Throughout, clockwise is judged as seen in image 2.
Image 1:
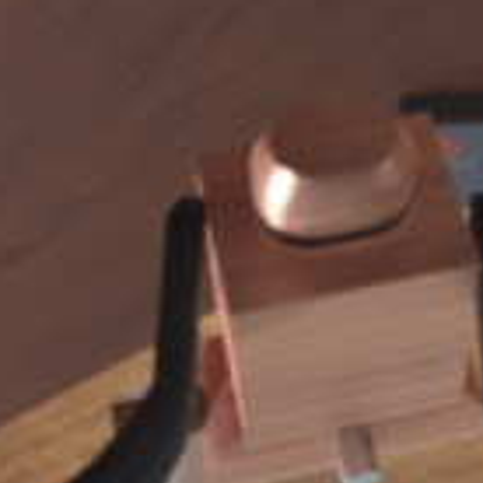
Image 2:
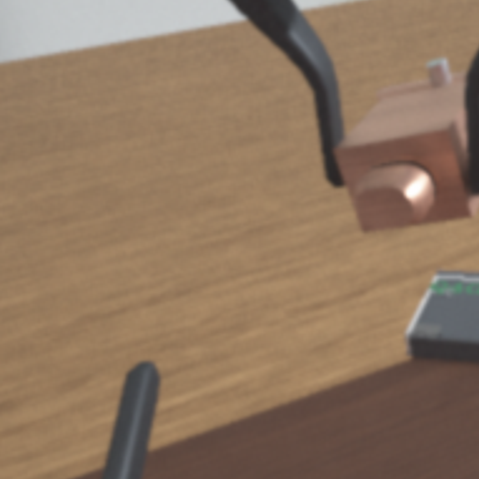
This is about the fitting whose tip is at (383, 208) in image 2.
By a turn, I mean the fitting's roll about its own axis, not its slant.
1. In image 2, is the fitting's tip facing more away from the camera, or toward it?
Toward
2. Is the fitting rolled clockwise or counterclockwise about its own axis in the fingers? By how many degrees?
13 deg counterclockwise
